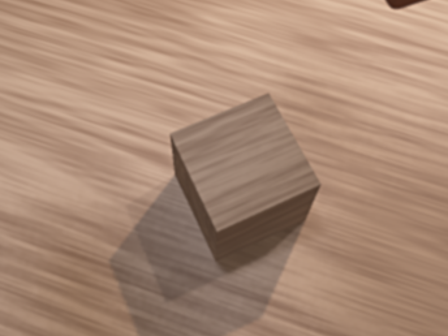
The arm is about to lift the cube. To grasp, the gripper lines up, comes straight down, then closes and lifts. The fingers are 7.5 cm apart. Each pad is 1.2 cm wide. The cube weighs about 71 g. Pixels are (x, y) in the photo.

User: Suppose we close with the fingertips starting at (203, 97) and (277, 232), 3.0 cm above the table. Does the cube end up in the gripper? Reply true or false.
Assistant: true
